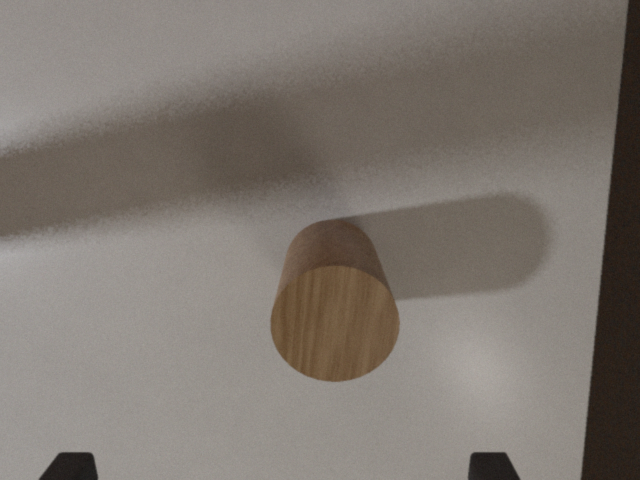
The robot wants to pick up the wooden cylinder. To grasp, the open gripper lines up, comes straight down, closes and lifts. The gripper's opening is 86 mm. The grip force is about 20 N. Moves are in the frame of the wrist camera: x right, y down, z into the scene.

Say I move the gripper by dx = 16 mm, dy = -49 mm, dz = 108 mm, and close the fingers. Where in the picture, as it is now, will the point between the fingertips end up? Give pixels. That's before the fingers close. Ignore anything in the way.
(335, 247)

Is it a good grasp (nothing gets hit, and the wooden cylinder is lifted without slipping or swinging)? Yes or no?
No

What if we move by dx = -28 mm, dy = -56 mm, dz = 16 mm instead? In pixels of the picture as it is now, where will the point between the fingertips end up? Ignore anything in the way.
(183, 227)

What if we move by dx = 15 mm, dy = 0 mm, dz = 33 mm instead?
(339, 407)

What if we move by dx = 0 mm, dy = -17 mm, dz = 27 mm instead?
(290, 358)

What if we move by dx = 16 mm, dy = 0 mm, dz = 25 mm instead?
(344, 419)
